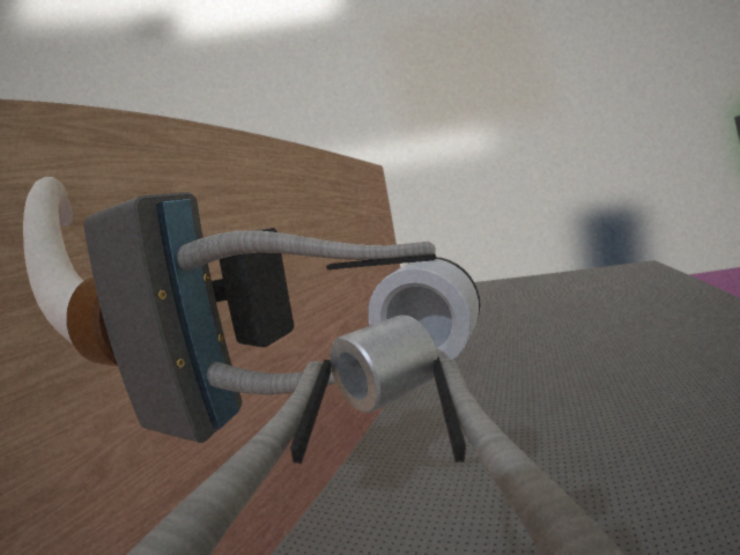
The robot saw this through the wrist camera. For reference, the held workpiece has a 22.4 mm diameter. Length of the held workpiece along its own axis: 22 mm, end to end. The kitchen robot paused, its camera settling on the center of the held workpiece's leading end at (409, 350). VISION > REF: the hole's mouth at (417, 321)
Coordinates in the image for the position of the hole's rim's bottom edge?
(415, 353)

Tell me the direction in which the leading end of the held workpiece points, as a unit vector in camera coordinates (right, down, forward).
[0.77, -0.20, 0.60]

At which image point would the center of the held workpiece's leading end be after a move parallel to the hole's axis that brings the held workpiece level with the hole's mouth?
(424, 332)

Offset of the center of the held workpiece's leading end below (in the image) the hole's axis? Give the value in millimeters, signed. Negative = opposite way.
3

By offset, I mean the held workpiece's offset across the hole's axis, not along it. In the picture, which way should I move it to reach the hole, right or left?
left

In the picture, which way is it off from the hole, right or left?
right

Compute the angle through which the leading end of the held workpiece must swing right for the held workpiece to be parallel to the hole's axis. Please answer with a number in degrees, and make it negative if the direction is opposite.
-27

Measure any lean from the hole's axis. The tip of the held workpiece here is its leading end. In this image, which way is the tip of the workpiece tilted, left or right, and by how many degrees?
Right, 27 degrees

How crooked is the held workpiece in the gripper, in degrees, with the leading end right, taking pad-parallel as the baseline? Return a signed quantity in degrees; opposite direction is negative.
48
